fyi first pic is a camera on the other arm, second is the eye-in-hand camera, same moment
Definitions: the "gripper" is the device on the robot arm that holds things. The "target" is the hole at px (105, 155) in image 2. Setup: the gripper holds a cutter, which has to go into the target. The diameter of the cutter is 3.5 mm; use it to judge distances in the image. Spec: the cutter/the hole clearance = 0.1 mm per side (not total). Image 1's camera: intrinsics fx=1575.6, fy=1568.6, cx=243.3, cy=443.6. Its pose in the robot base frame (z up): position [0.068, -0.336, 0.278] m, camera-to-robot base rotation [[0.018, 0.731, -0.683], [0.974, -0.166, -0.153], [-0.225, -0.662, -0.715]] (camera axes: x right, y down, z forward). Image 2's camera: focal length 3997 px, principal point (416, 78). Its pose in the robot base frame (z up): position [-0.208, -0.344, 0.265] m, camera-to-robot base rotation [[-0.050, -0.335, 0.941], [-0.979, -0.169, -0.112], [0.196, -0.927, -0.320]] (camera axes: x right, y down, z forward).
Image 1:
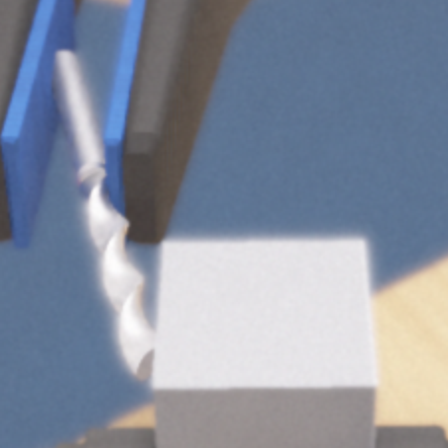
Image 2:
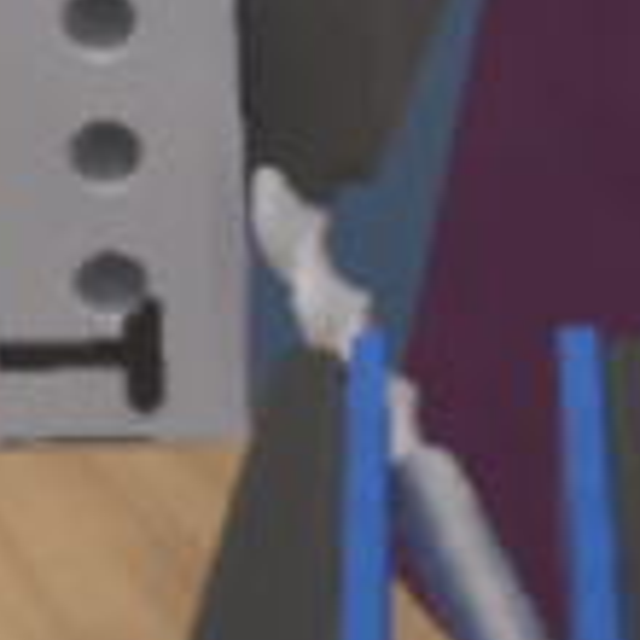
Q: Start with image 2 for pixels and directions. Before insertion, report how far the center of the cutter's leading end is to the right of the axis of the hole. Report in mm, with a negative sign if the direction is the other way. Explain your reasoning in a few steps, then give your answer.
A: Leading end at (276, 195), hole at (105, 155)
Gap along the axis ≈ 2.7 mm
Pushed straight in, it lands at (276, 171)
Its miss has a component of 171.4 px to the right
Scale that way ≈ 19.83 px/mm
Offset = 171.4 / 19.83 = 8.6 mm
Answer: 8.6
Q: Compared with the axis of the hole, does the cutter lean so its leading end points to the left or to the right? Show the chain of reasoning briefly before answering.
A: Leading end at (276, 195)
30 mm back along its center line: (428, 497)
If it were straight, that would be at (275, 508)
The difference has a component of 152.9 px to the right
At about 23.06 px/mm, that's 152.9 / 23.06 = 6.6 mm
Its rear end leans asin(6.6 / 30) = 13° that way, so its leading end points to the left
Answer: Left
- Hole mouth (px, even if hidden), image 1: (256, 374)
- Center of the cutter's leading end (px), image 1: (148, 364)
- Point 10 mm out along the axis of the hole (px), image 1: (256, 297)
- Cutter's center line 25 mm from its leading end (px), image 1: (101, 199)
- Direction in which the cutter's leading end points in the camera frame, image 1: [0.22, 0.64, -0.74]
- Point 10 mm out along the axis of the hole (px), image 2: (97, 247)
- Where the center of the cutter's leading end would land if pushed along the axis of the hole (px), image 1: (146, 385)
